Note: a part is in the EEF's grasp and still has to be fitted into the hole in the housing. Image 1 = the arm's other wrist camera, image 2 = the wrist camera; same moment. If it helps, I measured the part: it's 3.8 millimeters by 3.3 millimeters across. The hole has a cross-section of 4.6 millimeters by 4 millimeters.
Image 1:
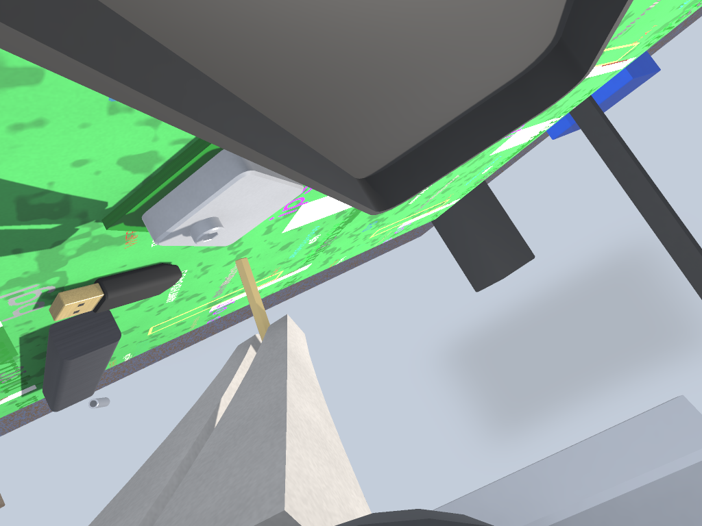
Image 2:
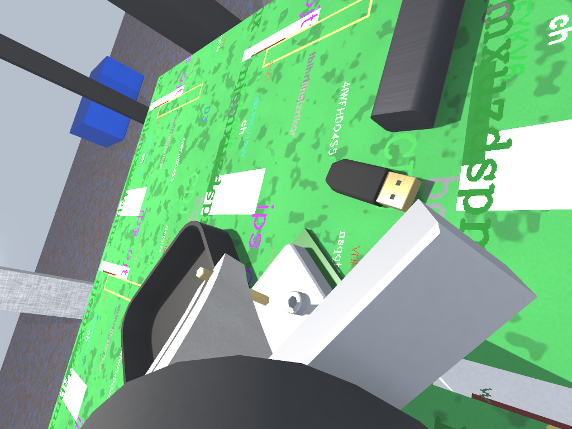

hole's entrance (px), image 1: (210, 236)
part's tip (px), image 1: (240, 259)
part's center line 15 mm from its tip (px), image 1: (258, 312)
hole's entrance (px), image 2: (292, 302)
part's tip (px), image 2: (266, 300)
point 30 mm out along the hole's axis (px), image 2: (227, 288)
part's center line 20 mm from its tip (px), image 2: (228, 284)
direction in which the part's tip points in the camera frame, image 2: [0.59, 0.43, 0.69]
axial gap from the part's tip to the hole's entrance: 9.4 mm
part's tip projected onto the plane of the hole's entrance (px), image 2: (284, 304)
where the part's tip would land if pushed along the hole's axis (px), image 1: (224, 229)
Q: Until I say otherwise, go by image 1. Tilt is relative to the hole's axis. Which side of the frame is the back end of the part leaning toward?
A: Left
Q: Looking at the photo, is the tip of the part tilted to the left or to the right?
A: To the right.
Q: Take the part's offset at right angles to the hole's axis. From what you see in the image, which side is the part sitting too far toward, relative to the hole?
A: The right
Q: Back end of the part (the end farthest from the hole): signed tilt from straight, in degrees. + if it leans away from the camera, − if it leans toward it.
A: 5°
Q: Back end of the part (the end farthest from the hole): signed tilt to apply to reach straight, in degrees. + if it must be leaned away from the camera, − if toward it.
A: -5°
